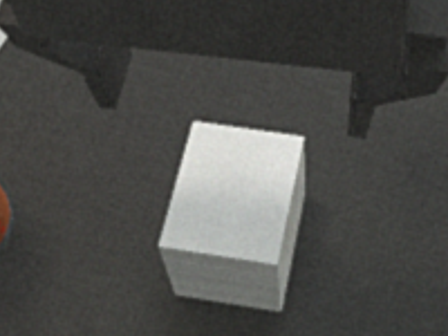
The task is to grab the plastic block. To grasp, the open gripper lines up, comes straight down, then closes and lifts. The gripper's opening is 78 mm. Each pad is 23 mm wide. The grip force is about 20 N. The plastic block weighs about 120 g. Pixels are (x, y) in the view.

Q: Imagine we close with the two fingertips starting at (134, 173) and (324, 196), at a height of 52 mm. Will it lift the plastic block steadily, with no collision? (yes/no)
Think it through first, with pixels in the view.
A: Way in: clear.
Between the pads: nothing. They close 4 mm short of it.
Answer: no
